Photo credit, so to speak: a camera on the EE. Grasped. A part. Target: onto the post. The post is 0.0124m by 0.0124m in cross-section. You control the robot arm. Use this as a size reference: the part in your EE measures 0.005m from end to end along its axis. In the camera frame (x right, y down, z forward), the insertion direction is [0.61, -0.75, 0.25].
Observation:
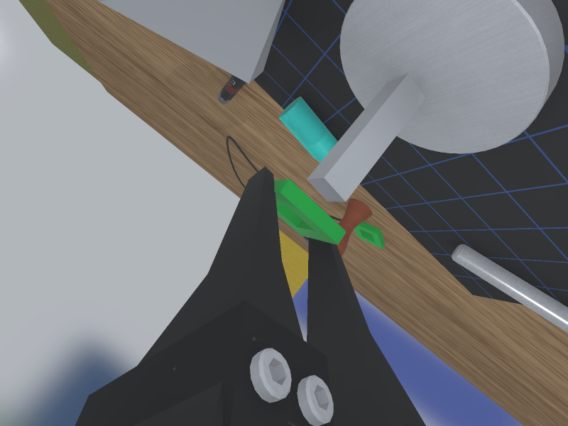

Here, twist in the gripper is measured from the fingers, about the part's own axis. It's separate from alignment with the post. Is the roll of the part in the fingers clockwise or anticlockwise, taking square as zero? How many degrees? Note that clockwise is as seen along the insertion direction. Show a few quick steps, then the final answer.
Across its leading end, its midline runs from x=272, y=179 to x=326, y=228
Square in the fingers, that would run from x=273, y=179 to x=323, y=228
So it's rolled about 6° anticlockwise
=> Anticlockwise, 6°

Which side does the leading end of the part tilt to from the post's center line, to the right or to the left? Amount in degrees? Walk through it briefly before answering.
Leading end at x=300, y=205
10 mm back along its center line: x=284, y=227
If it were straight, that would be at x=282, y=226
The difference has a component of 1.5 px to the right
At about 2.86 px/mm, that's 1.5 / 2.86 = 0.5 mm
Its rear end leans asin(0.5 / 10) = 3° that way, so its leading end points to the left
=> Left, 3°

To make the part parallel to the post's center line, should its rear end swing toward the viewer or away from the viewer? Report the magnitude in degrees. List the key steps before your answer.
If it were straight, the part would be seen about 73° from end-on
It's seen about 75° from end-on
Its rear end leans 75 - 73 = 2° away from the viewer, so its leading end points toward the viewer
=> Toward, 2°

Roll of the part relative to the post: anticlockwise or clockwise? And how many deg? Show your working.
Across its leading end, its midline runs from x=272, y=179 to x=326, y=228
Matched to the post, that would run from x=272, y=179 to x=326, y=228
So it's rolled about 0°
=> 0°

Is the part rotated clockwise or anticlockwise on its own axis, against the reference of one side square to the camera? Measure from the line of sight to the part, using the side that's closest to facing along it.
Clockwise

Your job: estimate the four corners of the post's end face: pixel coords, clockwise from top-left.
x=306, y=179, x=323, y=177, x=345, y=201, x=327, y=201

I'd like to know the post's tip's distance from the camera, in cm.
12.5 cm

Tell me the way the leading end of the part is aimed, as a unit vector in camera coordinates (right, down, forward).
[0.58, -0.79, 0.21]

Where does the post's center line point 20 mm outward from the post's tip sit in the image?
x=292, y=231

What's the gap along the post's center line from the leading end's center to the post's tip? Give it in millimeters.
11.0 mm

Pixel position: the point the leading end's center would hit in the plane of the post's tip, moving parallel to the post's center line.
x=318, y=182

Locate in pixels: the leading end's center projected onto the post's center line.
x=307, y=212
